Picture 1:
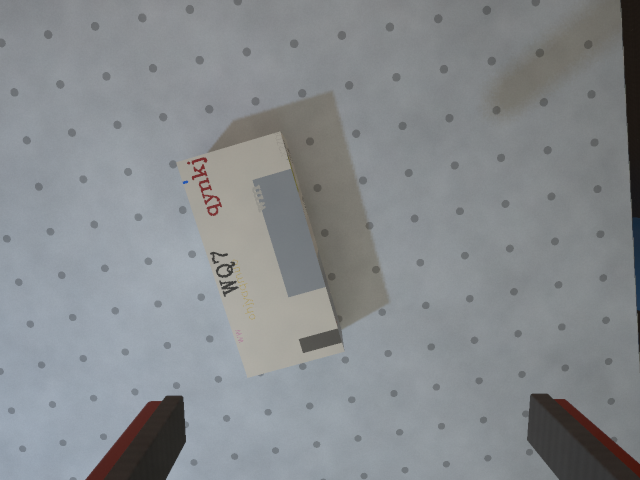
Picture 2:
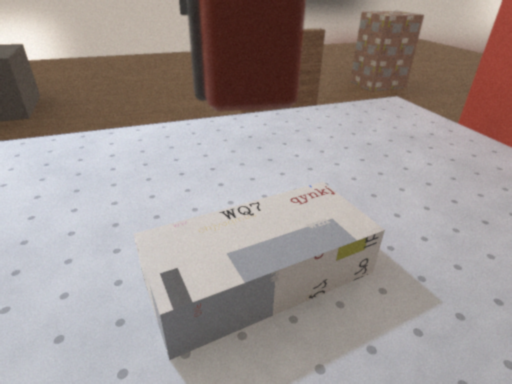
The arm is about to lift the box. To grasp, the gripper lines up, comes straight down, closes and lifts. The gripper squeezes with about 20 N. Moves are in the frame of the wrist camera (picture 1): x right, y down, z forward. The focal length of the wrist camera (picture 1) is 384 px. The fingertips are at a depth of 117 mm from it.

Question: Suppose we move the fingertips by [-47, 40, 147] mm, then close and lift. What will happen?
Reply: The fingers miss it, and close on air.

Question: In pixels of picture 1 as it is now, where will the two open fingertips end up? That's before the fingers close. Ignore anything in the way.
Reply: [192, 376] and [343, 376]

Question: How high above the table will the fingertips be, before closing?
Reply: 9 mm

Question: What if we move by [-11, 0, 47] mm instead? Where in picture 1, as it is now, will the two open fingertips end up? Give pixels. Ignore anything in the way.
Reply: [199, 366] and [442, 365]

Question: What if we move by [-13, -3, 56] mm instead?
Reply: [199, 354] and [431, 353]

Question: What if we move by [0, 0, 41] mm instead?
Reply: [220, 372] and [474, 371]

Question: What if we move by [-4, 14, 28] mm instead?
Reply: [199, 421] and [475, 420]
